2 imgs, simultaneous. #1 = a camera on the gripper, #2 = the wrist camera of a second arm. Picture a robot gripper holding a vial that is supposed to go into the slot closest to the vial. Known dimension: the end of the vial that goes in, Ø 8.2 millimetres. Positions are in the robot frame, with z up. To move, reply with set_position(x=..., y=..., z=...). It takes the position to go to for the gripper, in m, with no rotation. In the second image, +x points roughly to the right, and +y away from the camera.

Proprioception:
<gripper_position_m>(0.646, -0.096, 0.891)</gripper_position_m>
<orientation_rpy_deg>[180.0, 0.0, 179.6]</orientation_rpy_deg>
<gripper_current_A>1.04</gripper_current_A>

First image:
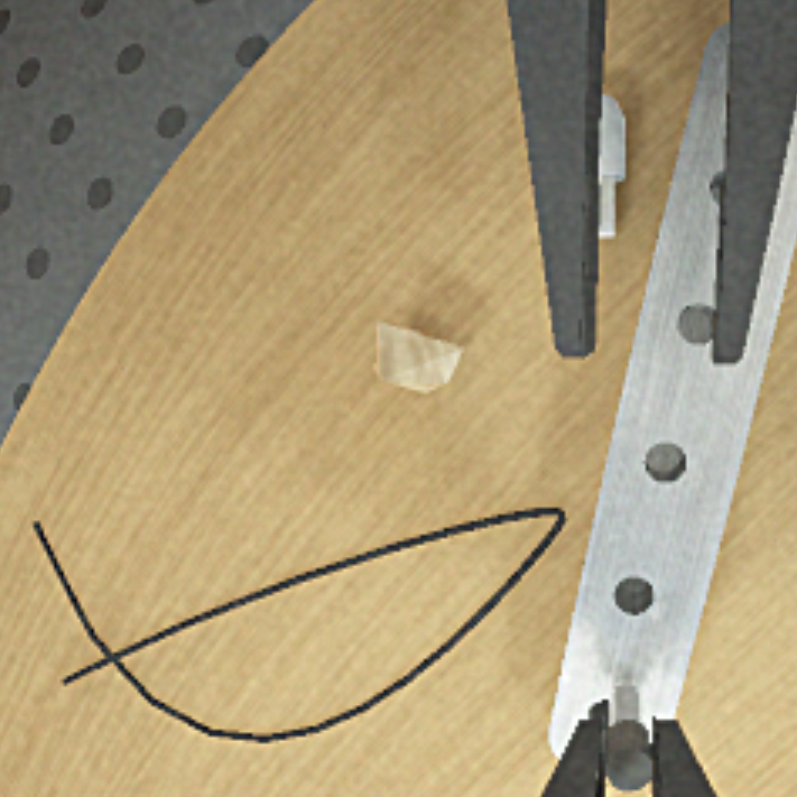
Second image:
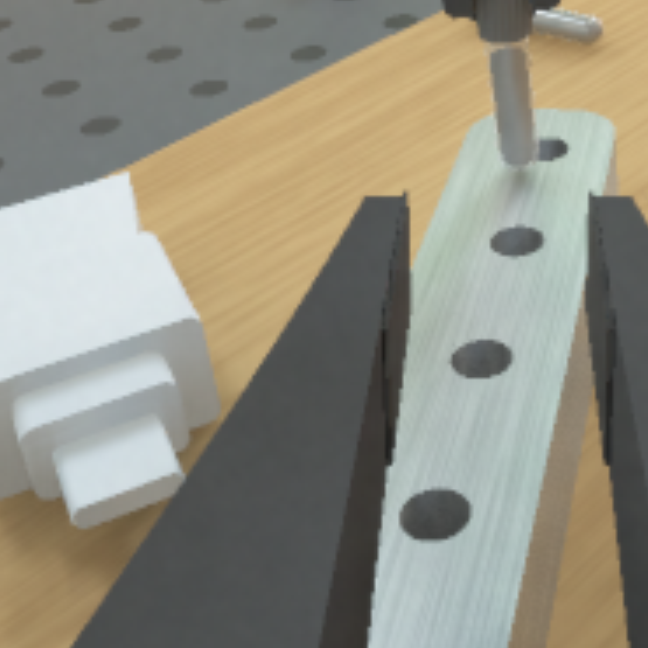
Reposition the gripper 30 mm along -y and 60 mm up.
set_position(x=0.646, y=-0.126, z=0.951)
